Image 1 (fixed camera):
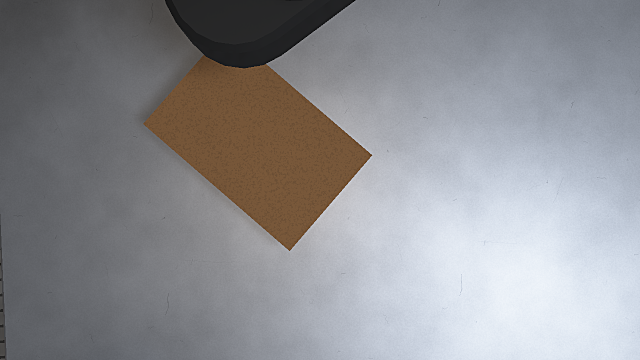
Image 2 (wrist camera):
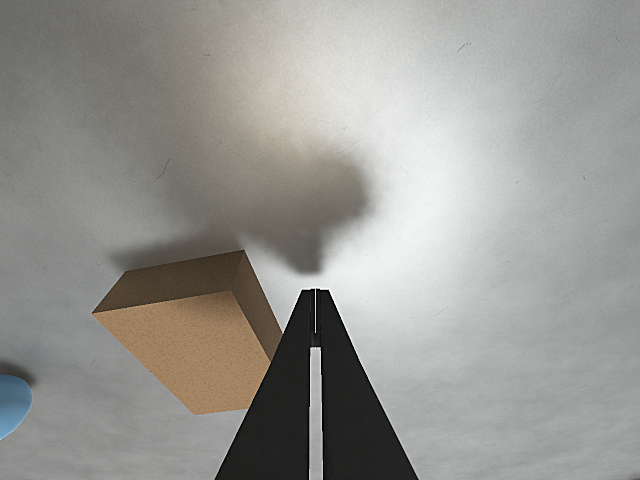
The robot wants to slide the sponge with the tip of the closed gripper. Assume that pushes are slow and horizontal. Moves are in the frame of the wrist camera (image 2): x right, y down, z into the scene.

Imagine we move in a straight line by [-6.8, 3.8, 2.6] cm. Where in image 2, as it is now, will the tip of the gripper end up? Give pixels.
[209, 348]

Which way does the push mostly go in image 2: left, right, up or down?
left

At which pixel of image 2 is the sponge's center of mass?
[216, 342]

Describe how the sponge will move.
It slides along with almost no turn.

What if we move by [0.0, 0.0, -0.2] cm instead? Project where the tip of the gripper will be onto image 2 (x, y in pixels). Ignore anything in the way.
[315, 297]

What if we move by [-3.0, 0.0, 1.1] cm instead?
[264, 292]

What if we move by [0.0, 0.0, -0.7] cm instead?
[315, 298]

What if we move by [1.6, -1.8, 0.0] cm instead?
[344, 263]
